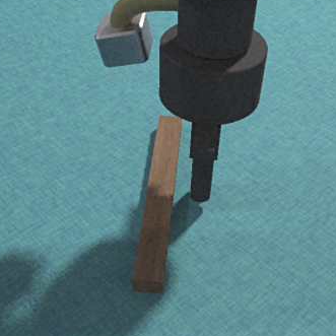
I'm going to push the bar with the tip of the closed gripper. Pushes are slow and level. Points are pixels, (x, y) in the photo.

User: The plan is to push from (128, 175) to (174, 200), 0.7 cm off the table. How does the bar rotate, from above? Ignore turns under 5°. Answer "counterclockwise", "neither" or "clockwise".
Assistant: neither
